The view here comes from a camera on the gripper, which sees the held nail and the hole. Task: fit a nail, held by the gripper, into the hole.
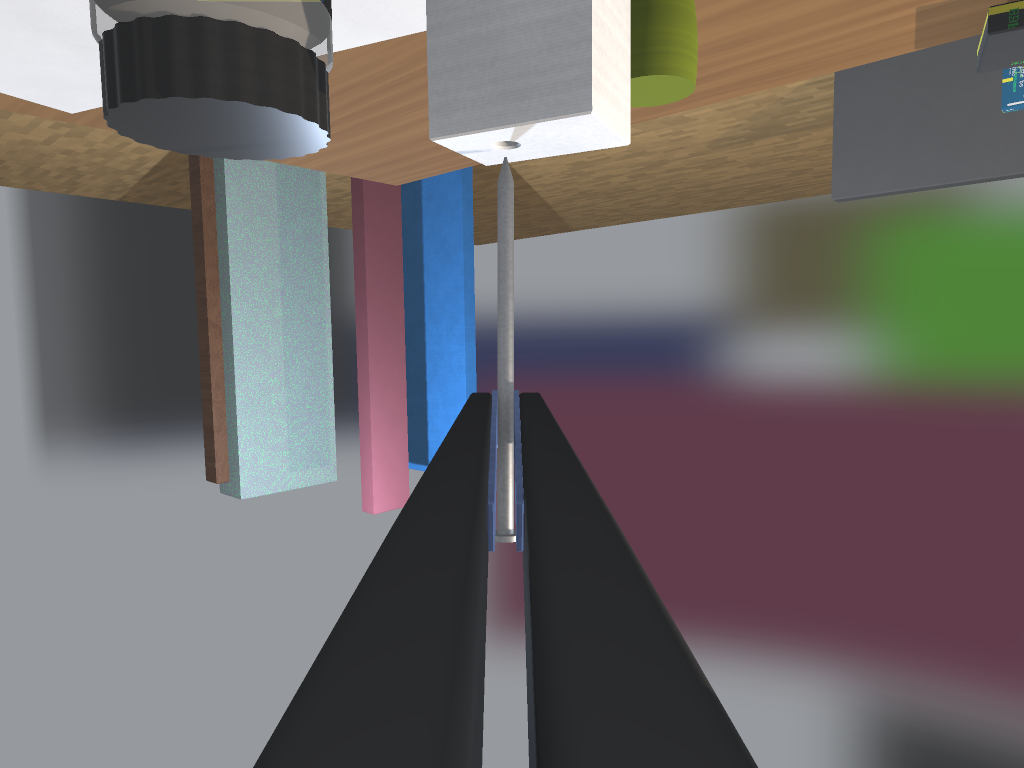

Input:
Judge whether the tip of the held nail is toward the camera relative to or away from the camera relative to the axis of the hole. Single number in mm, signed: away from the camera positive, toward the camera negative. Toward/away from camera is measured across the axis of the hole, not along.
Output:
+2.3
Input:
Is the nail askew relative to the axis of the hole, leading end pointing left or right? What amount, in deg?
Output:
right, 1°
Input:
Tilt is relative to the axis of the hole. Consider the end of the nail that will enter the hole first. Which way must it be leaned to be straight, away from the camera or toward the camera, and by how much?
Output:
Toward the camera, 5°
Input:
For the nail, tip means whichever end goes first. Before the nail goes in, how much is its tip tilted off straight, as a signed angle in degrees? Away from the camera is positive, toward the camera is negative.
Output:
+5°
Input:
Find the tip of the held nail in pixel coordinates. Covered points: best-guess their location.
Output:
(505, 157)
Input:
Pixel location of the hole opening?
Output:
(506, 145)
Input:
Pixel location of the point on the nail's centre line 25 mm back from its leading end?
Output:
(505, 299)
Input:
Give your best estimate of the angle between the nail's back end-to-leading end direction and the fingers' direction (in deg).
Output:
65°
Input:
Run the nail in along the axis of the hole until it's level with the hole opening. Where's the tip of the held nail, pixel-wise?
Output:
(505, 149)
